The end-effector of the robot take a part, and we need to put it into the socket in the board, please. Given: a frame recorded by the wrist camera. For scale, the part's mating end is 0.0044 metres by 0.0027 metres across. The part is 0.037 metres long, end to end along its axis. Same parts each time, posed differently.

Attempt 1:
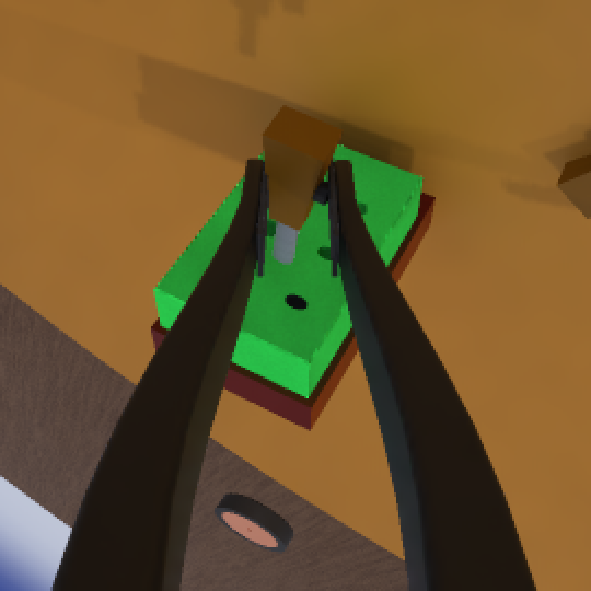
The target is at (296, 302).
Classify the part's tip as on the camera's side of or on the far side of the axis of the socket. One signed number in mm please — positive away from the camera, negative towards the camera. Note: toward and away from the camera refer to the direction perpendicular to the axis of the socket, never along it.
2
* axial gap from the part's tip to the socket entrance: 12 mm

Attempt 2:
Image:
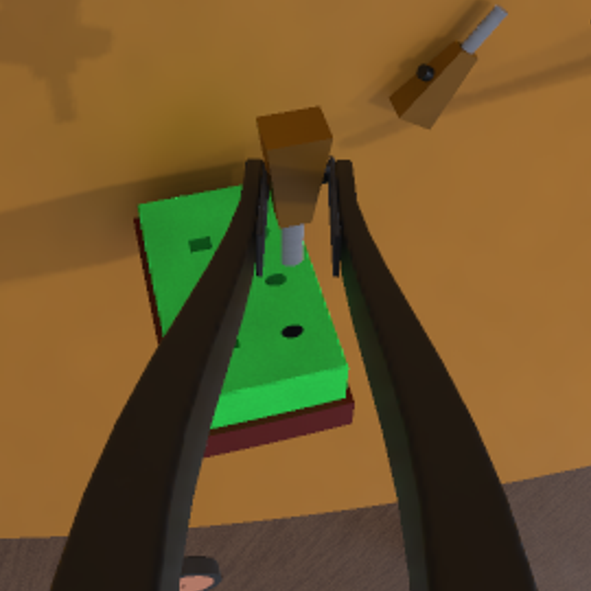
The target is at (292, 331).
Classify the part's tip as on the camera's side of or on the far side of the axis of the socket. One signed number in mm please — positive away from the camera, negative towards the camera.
0
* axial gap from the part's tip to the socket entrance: 26 mm

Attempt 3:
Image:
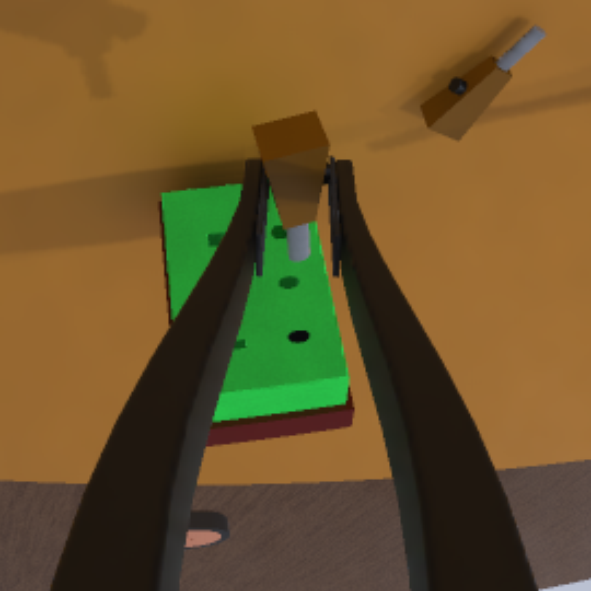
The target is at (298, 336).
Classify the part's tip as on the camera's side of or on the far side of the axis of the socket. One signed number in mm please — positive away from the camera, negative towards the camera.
3
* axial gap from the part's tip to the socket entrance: 29 mm

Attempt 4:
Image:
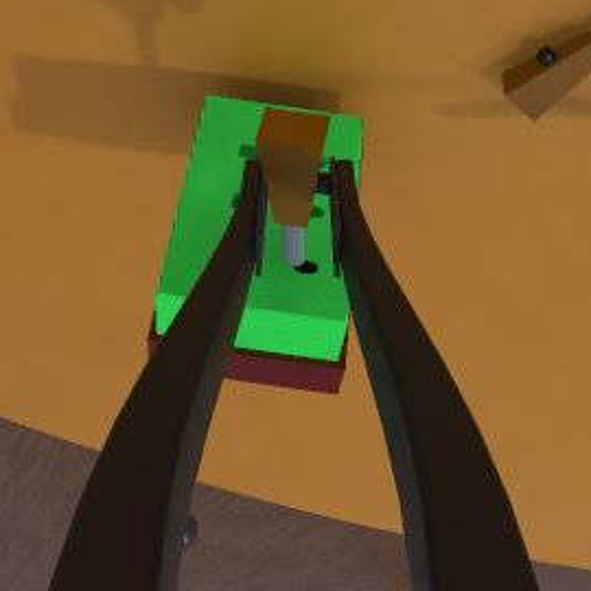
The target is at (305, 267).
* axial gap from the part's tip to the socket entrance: 2 mm

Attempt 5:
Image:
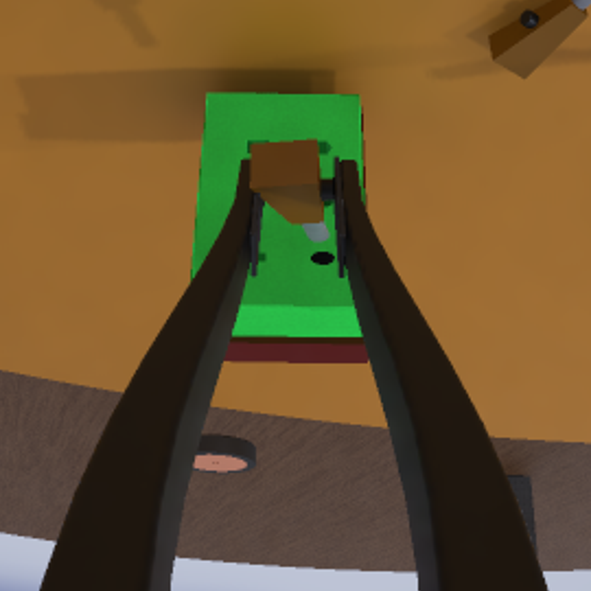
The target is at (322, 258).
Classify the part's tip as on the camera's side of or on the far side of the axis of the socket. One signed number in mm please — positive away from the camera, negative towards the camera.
-1
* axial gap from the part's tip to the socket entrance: 10 mm

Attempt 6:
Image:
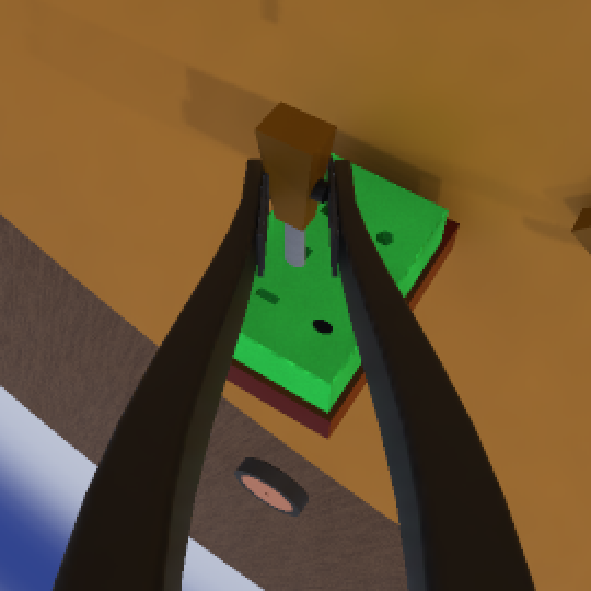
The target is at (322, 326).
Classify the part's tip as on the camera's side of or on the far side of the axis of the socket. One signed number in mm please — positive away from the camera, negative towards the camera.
-2
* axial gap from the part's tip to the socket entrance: 30 mm

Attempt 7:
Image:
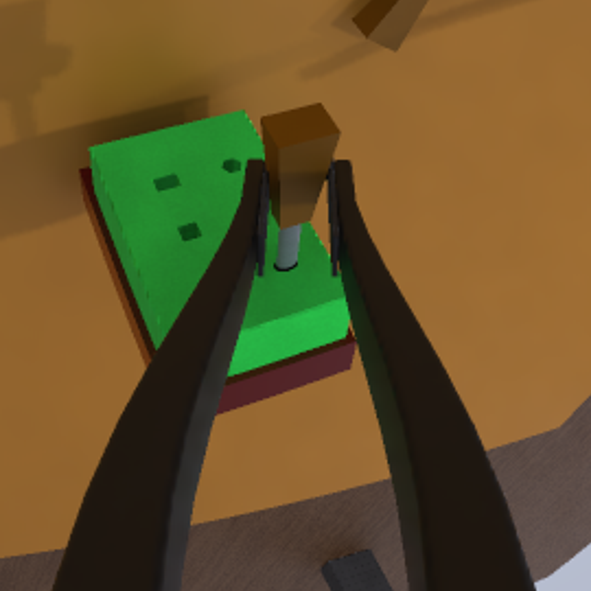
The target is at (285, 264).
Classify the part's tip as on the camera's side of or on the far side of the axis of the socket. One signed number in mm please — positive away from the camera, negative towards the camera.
0
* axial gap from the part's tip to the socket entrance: 1 mm

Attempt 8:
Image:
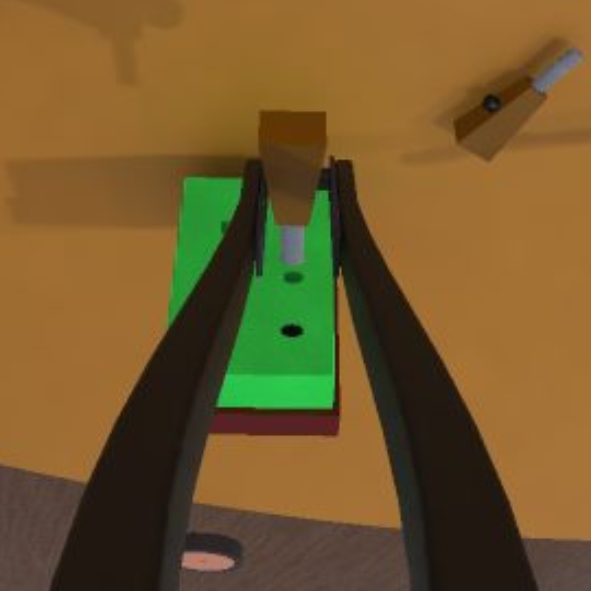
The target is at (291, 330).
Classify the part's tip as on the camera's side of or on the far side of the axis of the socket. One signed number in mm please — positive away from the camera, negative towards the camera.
0
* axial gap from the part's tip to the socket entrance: 26 mm
